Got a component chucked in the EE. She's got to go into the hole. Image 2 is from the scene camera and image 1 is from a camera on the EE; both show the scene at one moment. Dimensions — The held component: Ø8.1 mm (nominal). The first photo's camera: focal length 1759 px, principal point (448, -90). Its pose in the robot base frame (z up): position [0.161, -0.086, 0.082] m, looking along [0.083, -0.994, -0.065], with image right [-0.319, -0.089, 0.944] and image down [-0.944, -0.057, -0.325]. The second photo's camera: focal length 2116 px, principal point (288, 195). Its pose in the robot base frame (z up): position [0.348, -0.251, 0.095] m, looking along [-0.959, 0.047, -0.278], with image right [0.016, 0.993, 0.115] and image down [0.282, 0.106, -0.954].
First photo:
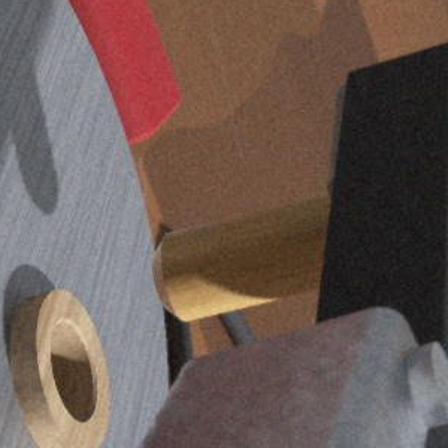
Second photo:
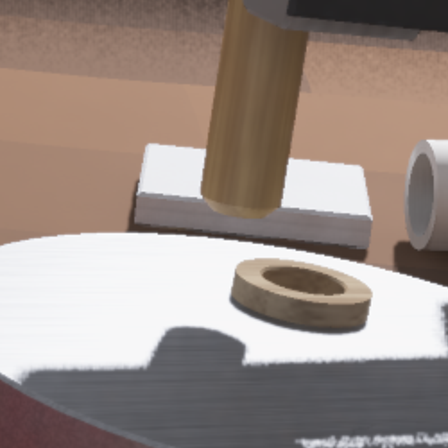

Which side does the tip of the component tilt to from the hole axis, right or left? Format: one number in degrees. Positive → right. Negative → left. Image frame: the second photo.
+2

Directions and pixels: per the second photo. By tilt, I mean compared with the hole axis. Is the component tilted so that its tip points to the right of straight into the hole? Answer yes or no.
yes

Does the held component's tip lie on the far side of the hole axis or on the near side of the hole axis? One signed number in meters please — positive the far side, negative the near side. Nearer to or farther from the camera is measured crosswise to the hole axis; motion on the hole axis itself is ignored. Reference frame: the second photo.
-0.005

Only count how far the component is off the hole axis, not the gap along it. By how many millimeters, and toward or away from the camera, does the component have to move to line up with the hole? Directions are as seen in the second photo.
5 mm away from the camera.

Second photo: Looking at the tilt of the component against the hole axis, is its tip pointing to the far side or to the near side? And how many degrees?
near side, 2°

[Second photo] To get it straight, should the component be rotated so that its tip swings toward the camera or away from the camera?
Away from the camera

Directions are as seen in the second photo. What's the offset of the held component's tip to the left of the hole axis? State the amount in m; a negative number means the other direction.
+0.008
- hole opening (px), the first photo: (74, 369)
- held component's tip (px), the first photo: (163, 280)
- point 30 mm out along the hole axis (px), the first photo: (399, 281)
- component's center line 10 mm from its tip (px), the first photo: (267, 255)
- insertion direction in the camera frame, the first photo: [-0.95, 0.29, 0.14]
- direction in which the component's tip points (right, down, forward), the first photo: [-0.96, 0.25, 0.11]
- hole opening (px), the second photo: (304, 280)
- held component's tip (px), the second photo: (238, 211)
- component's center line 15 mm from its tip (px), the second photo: (261, 60)
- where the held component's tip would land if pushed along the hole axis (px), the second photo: (225, 279)
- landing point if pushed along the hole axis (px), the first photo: (93, 299)

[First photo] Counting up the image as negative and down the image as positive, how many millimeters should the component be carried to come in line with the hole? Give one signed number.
+6 mm
